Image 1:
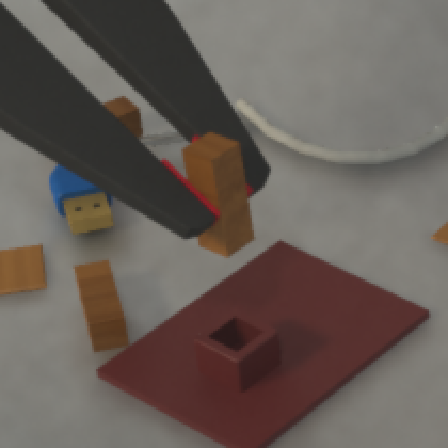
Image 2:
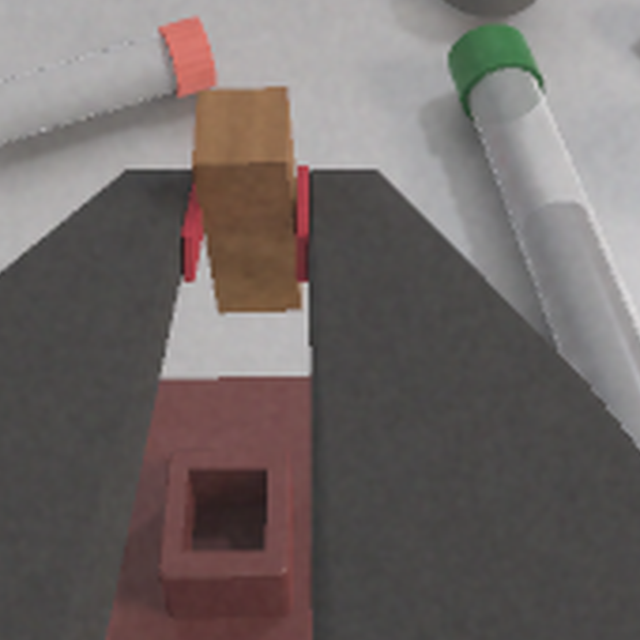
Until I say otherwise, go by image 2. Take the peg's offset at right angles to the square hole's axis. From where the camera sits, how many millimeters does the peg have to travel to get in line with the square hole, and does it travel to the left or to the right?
8 mm, to the left

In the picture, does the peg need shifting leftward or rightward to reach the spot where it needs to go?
It needs shifting leftward.

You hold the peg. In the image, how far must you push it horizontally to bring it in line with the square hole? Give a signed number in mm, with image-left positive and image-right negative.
+8 mm

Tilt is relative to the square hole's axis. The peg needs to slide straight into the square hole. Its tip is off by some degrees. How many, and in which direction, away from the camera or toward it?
4 degrees, away from the camera.

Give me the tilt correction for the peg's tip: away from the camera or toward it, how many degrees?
Toward the camera, 4°

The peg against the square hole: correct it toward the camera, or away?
toward the camera
